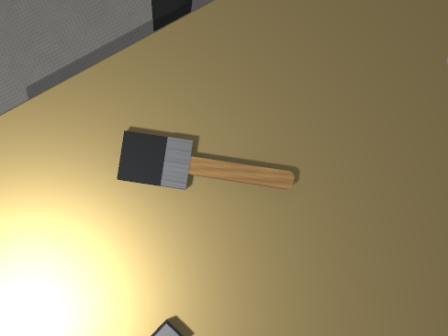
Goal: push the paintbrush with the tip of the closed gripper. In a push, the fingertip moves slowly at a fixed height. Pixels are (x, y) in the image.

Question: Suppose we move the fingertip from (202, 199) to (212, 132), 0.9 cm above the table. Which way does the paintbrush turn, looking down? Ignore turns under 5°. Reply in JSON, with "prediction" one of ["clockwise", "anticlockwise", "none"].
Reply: {"prediction": "anticlockwise"}
